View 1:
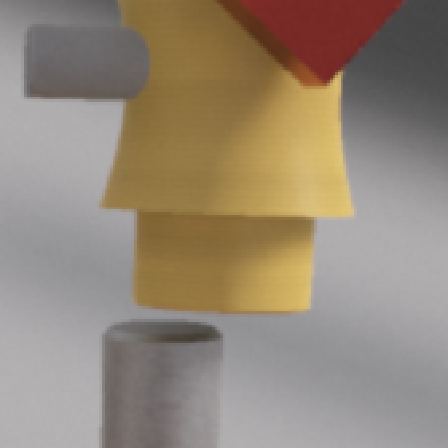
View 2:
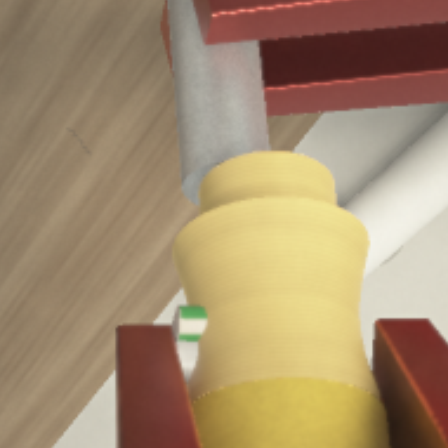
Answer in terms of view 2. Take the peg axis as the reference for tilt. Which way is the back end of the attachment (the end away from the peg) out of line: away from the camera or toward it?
Toward it
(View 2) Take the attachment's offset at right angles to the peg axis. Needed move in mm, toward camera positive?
-4 mm
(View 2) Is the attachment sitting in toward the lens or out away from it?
in
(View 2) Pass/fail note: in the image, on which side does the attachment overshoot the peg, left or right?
Right
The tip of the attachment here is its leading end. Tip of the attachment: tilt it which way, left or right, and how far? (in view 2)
2° to the left
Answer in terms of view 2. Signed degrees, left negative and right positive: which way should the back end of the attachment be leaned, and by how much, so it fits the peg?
+2°
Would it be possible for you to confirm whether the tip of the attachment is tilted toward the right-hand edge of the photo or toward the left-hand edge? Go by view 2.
It is tilted toward the right-hand edge.
